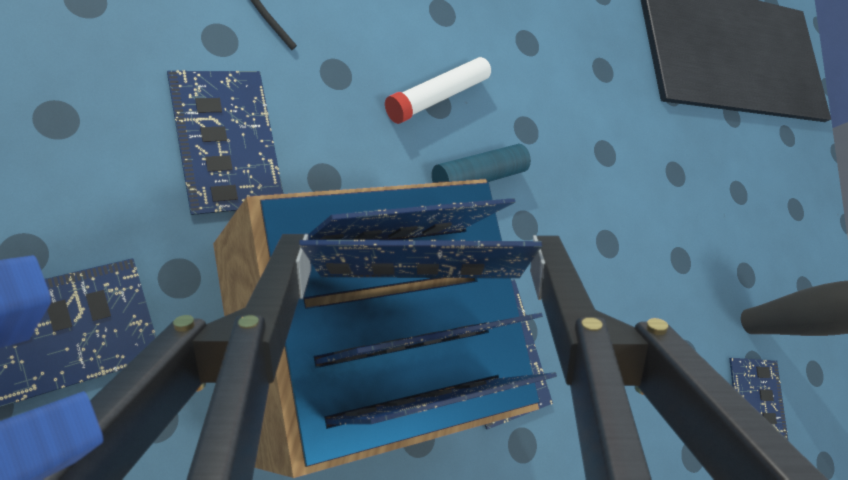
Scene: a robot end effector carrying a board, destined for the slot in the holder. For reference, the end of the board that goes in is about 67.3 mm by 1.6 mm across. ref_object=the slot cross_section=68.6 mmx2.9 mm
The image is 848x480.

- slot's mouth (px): x=396, y=289
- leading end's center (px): x=420, y=275
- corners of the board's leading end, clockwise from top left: x=324, y=272, x=515, y=273, x=515, y=278, x=324, y=277
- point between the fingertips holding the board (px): x=420, y=252
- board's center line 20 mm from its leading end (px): x=420, y=261
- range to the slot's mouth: 24.1 cm
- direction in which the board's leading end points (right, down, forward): [0.01, 0.27, 0.96]
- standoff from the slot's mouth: 19 mm
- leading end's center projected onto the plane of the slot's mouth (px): x=397, y=285
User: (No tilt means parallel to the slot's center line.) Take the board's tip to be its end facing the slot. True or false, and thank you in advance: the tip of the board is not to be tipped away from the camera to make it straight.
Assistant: True
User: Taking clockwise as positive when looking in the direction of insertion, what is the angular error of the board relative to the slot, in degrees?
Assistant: 13°
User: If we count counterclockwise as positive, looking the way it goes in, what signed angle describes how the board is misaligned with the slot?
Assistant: -13°
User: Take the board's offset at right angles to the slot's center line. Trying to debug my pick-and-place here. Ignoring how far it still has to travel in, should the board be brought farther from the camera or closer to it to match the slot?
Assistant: Closer
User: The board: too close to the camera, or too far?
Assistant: Too far
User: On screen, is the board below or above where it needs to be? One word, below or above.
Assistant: above
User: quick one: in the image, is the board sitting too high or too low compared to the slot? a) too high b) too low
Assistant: a
